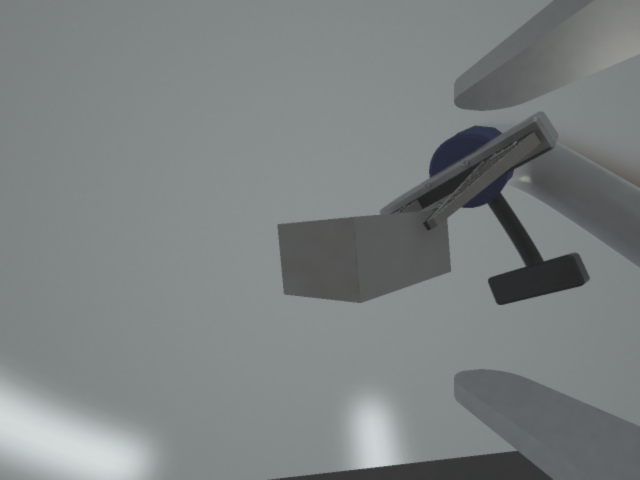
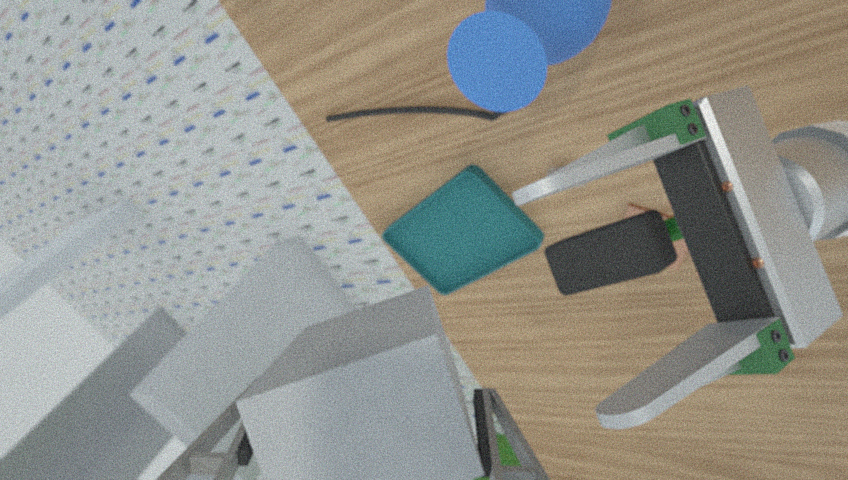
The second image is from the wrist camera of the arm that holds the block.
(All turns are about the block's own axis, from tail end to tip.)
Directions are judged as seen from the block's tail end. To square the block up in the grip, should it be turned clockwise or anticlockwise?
clockwise

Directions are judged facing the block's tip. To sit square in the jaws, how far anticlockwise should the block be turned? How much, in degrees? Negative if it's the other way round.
22

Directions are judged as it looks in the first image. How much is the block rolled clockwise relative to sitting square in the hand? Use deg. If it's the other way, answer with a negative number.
22
